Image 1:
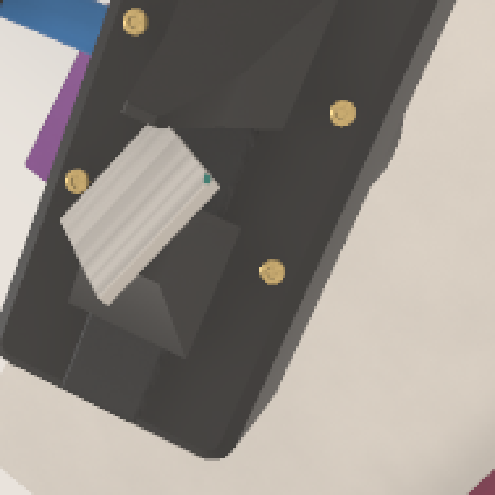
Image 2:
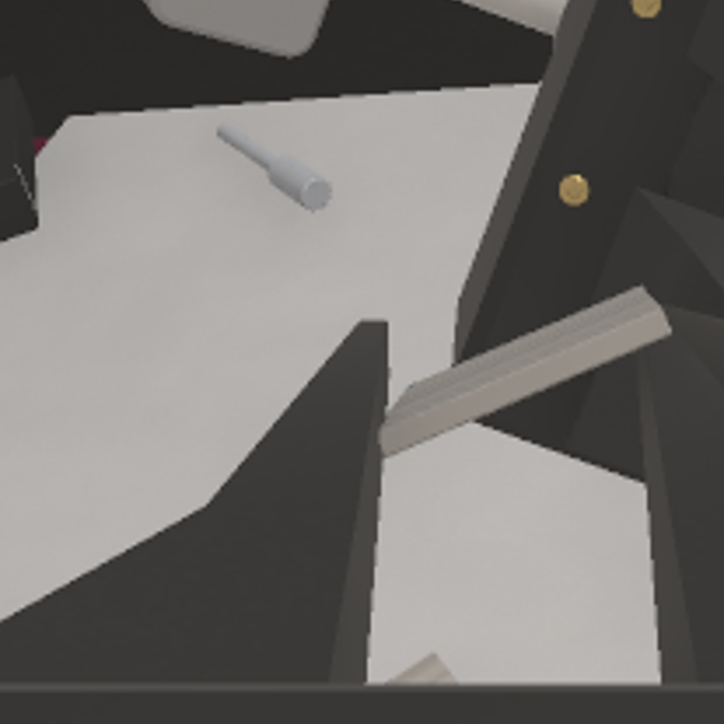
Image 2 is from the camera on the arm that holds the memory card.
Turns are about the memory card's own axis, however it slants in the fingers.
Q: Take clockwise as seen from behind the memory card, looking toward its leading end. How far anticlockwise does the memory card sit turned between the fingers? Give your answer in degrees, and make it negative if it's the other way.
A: 23

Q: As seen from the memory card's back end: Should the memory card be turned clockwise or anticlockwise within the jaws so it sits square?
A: clockwise

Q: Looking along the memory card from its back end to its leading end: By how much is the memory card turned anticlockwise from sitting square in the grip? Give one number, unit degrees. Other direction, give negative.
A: 23
